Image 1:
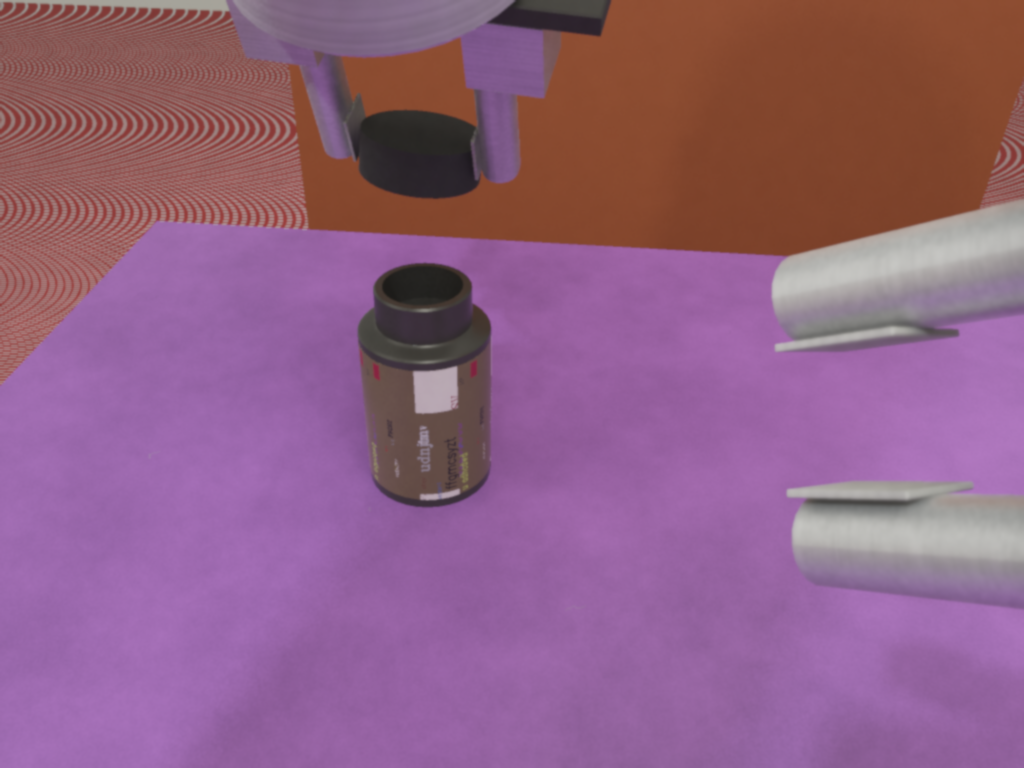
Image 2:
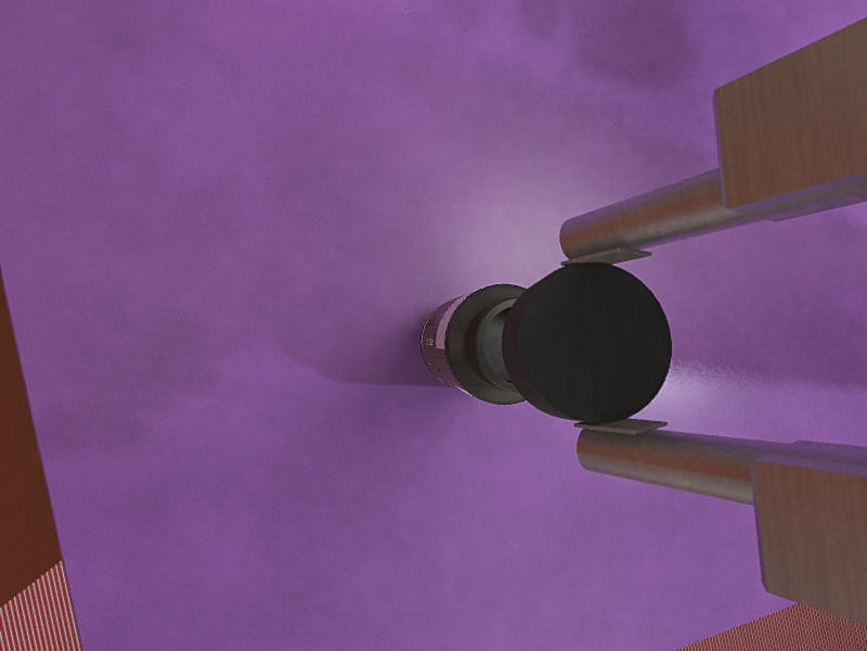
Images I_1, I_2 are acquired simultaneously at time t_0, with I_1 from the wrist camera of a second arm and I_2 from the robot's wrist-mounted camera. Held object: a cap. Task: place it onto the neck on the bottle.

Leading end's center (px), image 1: (419, 173)
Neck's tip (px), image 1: (422, 284)
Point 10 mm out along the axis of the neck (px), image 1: (421, 258)
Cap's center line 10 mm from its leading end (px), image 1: (422, 143)
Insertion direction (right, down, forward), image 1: [-0.02, 0.82, 0.58]
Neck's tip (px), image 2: (521, 344)
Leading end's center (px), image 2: (571, 345)
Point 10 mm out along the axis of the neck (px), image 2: (532, 345)
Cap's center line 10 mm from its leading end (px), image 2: (588, 342)
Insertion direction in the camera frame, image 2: [-0.18, 0.03, 0.98]
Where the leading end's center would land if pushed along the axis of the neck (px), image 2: (517, 344)
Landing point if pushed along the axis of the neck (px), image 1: (424, 283)
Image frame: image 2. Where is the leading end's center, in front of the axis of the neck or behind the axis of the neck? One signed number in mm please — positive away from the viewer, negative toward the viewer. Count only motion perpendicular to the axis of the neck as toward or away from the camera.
-1.4
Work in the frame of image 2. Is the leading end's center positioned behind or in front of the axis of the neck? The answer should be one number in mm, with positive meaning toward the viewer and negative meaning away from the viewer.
1.4
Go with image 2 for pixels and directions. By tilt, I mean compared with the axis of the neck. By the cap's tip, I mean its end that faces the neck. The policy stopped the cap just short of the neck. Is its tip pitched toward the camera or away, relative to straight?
Its tip is pitched away from the camera.
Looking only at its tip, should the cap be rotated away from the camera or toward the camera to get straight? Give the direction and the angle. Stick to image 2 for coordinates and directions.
Toward the camera, 3°
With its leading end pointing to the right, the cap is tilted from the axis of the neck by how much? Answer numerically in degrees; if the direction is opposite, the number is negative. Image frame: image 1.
-7
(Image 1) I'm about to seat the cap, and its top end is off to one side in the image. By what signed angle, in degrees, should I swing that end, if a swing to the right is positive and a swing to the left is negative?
-7°
